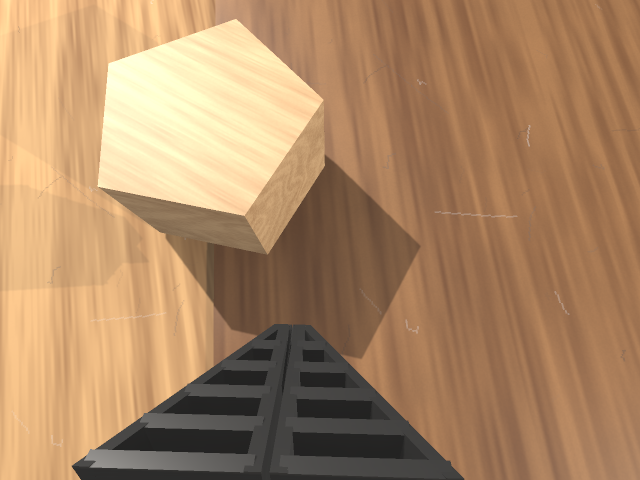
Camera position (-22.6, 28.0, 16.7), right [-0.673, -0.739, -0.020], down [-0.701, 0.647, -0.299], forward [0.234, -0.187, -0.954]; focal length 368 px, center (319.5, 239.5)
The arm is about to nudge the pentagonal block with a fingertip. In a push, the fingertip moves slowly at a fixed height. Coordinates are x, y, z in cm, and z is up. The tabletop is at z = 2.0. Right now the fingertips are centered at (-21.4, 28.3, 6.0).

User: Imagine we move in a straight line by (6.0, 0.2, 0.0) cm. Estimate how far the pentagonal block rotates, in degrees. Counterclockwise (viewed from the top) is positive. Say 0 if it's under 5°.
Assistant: -10

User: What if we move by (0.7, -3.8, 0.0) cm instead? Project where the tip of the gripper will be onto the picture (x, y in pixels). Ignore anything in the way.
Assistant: (369, 230)
